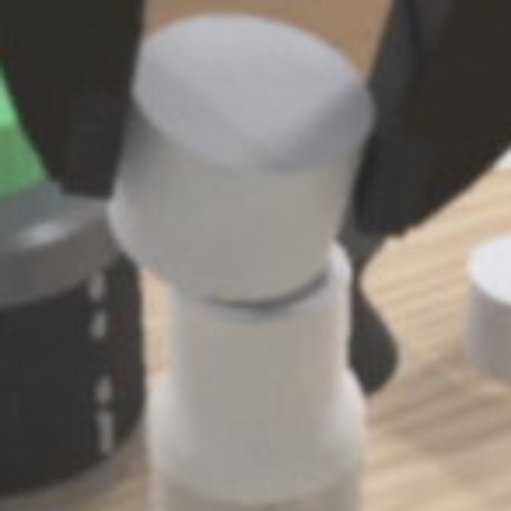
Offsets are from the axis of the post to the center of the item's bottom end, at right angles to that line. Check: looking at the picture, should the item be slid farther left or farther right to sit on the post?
Farther right

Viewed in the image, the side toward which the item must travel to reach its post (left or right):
Right

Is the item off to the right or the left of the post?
It's off to the left.

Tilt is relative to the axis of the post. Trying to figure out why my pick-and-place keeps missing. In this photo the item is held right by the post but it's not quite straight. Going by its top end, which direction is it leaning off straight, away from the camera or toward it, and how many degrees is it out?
Toward the camera, 12.0°

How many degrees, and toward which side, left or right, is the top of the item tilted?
11.0 degrees, right

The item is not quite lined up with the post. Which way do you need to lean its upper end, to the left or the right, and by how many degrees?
To the left, 11.0°
